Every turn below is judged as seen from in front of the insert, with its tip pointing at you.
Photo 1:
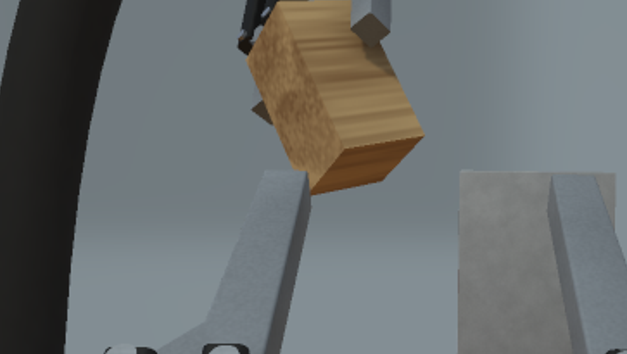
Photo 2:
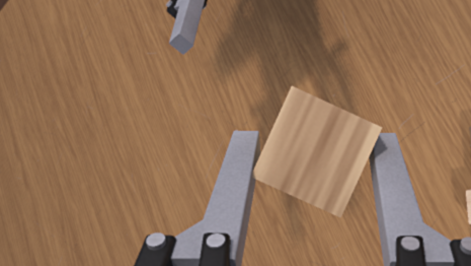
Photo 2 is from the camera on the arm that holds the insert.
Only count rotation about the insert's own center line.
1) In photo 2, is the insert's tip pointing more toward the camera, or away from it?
Away
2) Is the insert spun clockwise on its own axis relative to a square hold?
No
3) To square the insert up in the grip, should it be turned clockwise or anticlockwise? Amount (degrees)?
Clockwise, 24 degrees
